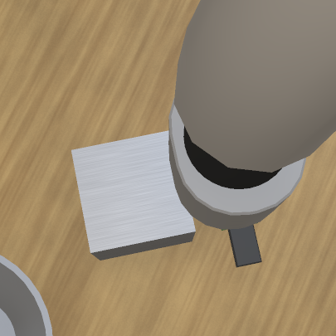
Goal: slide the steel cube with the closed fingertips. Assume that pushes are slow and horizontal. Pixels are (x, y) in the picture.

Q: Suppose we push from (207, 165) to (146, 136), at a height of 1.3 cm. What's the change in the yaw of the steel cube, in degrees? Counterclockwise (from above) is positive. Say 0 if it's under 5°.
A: 28

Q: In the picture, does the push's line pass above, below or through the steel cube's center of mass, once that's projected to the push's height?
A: Above it

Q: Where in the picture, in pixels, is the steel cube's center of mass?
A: (135, 198)

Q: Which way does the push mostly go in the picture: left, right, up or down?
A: left
